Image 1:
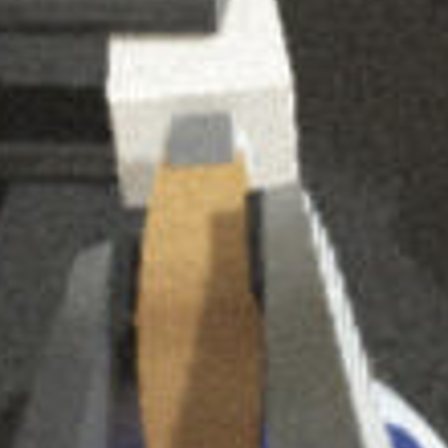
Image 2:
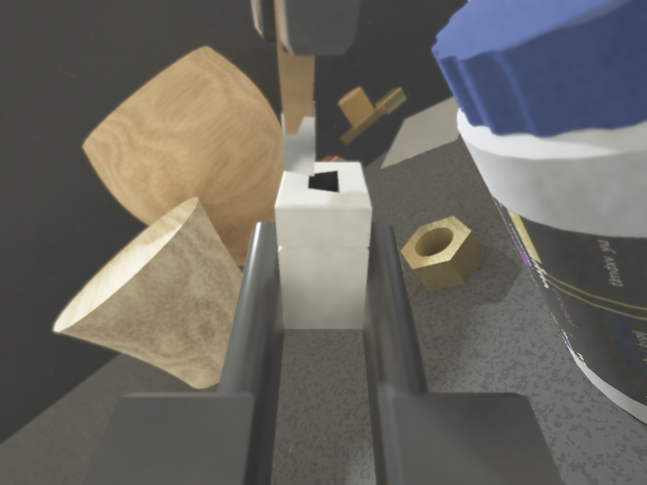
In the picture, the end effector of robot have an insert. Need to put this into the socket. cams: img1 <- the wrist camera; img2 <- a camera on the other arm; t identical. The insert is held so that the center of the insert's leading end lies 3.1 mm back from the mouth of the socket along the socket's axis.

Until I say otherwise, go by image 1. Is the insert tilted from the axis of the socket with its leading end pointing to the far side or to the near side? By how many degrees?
near side, 1 deg
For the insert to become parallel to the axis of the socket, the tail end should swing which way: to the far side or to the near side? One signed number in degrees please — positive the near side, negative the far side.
1
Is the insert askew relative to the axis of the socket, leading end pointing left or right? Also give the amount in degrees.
right, 3 deg
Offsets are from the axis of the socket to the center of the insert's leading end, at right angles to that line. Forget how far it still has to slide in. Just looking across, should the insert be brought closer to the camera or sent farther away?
farther away
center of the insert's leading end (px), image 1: [203, 131]
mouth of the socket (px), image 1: [205, 146]
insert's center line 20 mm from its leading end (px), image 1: [203, 246]
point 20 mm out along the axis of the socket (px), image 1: [216, 256]
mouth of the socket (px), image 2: [323, 180]
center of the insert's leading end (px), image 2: [300, 164]
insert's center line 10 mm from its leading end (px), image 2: [299, 106]
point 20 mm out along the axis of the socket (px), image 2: [323, 58]
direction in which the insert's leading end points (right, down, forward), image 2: [-0.02, 0.82, 0.57]
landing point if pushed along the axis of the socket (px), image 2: [300, 180]
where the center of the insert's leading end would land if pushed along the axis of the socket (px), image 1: [202, 116]
